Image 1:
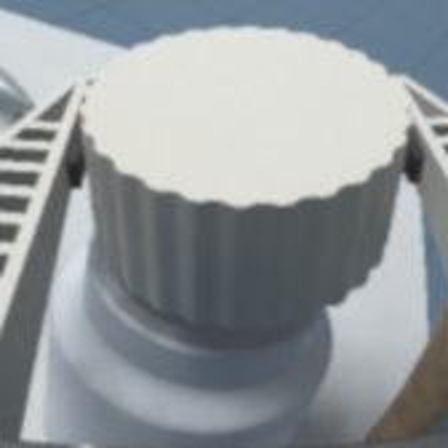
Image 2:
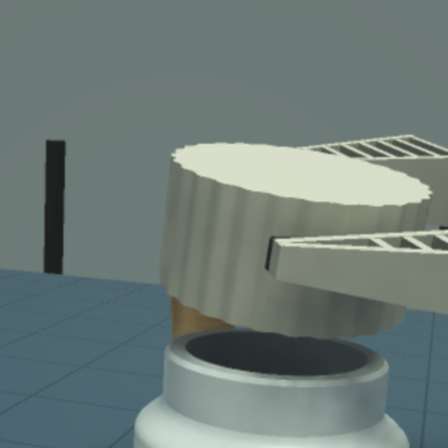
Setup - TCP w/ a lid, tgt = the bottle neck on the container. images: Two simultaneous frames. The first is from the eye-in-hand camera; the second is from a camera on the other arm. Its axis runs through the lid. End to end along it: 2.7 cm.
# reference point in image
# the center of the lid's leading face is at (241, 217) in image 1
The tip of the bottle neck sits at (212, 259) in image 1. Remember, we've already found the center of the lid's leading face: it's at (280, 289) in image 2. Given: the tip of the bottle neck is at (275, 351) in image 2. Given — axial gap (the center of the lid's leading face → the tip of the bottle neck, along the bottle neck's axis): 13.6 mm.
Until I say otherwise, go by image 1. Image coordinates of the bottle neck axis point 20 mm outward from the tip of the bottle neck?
(233, 185)

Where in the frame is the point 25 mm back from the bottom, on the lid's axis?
(246, 108)

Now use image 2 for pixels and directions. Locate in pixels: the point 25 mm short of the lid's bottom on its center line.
(298, 179)

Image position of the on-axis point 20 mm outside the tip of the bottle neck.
(282, 262)

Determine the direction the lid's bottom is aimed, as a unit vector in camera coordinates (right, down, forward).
[-0.12, 0.93, 0.36]

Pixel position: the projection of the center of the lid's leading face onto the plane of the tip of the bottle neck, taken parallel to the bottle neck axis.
(276, 348)

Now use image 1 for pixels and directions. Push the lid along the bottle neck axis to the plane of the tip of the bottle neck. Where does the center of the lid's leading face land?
(226, 265)

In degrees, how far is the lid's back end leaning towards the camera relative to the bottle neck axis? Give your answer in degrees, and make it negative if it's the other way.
3.2

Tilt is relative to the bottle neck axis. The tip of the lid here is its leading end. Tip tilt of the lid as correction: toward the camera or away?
As correction, the tip should be tilted 3.2° toward the camera.

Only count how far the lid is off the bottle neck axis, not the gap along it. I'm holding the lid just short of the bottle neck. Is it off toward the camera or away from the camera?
It's off toward the camera.

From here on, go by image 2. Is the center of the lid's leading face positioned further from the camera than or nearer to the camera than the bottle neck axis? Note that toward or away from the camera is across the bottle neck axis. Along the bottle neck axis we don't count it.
Further
